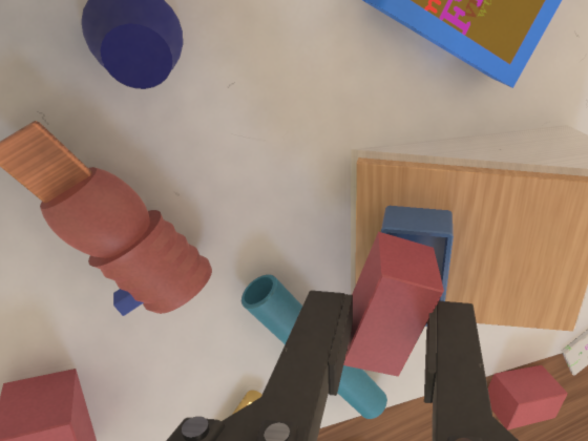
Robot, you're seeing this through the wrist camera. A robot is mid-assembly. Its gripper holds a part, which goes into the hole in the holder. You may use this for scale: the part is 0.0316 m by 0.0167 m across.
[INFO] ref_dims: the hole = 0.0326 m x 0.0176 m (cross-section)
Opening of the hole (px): (413, 281)
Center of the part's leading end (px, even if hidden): (386, 282)
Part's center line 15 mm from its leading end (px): (389, 315)
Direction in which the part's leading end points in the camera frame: [-0.10, -0.52, 0.85]
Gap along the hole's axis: 0.0031 m
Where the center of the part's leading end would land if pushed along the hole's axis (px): (387, 276)
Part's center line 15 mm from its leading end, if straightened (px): (381, 315)
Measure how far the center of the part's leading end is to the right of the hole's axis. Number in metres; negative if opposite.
-0.0079
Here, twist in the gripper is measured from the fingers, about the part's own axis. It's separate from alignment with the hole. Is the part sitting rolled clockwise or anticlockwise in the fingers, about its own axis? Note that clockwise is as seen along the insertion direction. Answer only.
Clockwise
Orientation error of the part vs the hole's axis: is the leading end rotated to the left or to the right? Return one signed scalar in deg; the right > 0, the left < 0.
-8
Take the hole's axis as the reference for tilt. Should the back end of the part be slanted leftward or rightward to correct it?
It should be slanted leftward.
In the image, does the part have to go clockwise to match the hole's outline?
No.
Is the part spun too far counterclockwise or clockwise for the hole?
Clockwise
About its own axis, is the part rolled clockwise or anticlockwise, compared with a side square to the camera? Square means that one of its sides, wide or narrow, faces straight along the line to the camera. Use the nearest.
Clockwise
